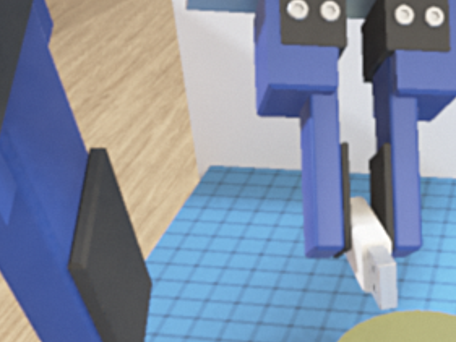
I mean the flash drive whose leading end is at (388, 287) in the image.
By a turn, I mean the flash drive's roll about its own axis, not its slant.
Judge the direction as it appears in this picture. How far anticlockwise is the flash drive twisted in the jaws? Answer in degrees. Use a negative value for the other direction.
8

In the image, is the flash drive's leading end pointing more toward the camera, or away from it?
toward
